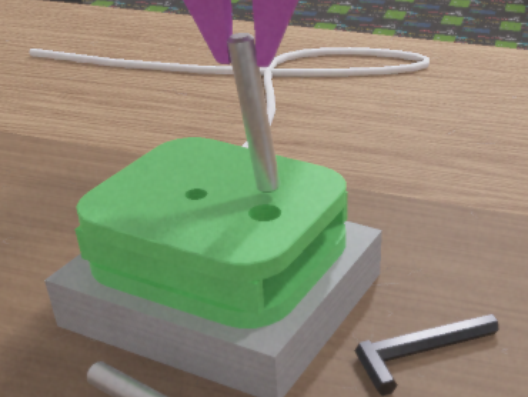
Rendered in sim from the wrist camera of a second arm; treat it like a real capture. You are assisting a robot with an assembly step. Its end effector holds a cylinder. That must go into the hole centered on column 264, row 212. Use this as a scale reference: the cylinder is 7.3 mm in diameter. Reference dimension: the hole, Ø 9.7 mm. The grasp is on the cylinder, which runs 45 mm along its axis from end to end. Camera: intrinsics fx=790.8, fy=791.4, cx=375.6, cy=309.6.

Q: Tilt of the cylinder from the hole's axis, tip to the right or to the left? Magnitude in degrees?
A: 6.7° right
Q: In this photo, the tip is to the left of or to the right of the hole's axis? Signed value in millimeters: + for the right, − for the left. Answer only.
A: 1.7
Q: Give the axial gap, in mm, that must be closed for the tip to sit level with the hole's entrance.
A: 2.6 mm
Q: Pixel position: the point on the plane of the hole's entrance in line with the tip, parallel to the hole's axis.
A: (269, 196)
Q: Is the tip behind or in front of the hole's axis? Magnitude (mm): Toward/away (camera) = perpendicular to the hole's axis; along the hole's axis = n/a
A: 9.2 mm behind
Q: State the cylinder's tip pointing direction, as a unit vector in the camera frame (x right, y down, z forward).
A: [0.10, 0.82, 0.56]
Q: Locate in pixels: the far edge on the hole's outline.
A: (264, 204)
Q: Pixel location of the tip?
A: (269, 189)
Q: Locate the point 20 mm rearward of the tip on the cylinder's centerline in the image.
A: (257, 125)
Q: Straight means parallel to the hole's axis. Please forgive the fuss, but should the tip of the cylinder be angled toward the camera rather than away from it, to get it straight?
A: No
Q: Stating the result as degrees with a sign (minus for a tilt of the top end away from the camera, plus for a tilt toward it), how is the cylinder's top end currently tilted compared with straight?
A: -4.7°
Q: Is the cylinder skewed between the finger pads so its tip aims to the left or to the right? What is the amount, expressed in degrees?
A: 8.3° right
